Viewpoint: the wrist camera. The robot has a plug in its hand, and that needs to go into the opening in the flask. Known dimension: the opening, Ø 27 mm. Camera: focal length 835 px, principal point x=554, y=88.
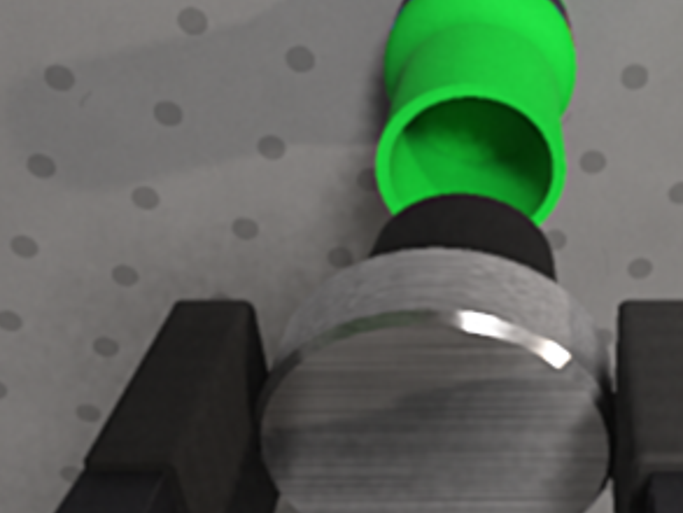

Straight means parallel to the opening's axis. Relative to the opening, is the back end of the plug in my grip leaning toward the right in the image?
No
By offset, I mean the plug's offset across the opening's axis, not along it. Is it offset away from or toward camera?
Toward
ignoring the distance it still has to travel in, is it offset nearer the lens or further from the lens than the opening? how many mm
nearer the lens, 1.1 mm
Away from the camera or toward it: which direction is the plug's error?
Toward the camera.
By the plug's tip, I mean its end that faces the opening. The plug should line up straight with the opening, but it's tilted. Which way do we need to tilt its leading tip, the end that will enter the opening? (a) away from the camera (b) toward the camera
a
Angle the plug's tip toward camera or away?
away
